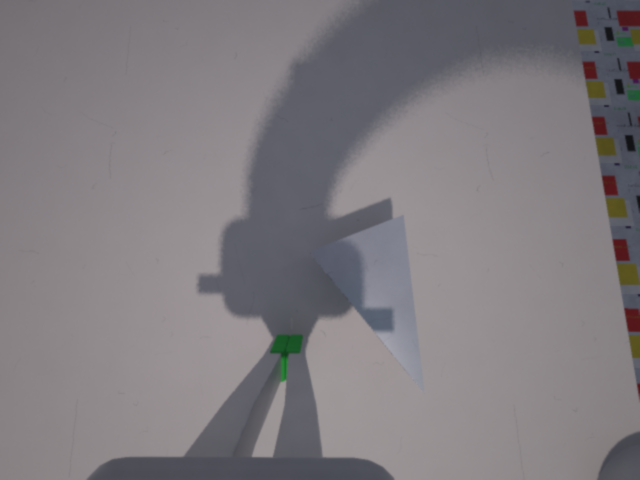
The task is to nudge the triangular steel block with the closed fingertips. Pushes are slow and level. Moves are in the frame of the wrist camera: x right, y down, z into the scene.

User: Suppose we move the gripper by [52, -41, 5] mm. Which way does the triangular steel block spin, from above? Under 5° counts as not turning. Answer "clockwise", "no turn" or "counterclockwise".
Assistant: no turn
